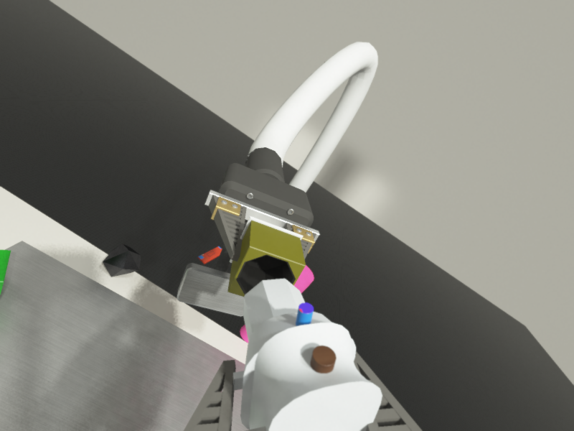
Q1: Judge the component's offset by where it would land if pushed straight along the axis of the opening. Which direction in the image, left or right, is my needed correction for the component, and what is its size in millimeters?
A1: Left, 2 mm
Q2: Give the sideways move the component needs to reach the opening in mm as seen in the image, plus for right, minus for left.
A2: -2 mm
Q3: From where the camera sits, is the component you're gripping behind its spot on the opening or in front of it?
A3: In front
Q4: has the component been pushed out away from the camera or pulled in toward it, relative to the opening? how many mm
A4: pulled in toward the camera, 11 mm
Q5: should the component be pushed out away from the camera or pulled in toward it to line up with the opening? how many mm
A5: pushed out away from the camera, 11 mm
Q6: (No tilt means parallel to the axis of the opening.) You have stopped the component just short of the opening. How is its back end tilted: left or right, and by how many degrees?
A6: Right, 11.5°
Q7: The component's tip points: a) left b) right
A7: a
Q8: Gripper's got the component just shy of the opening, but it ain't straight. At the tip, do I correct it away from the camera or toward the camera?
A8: Away
